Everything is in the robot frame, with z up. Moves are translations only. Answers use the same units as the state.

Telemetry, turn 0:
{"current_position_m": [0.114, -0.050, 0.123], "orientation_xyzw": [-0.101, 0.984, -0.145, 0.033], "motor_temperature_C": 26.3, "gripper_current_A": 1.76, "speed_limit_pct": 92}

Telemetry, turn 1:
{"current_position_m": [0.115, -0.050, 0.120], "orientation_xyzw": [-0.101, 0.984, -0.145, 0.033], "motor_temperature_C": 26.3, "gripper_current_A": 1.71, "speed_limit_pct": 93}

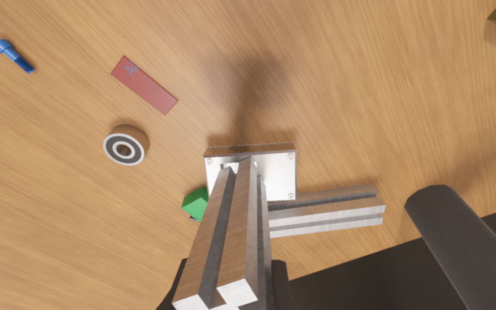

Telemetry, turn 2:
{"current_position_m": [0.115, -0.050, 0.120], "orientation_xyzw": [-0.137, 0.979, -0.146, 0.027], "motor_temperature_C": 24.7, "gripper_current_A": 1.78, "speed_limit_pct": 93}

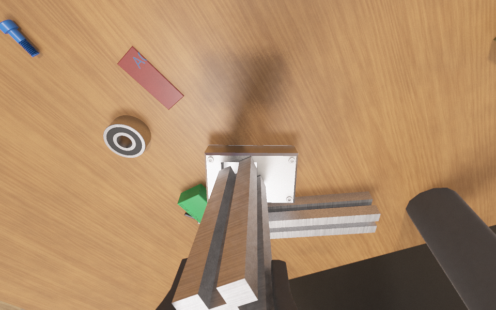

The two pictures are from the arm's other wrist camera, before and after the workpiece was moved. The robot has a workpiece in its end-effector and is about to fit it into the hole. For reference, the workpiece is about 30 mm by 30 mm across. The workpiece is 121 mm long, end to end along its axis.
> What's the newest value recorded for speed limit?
93%
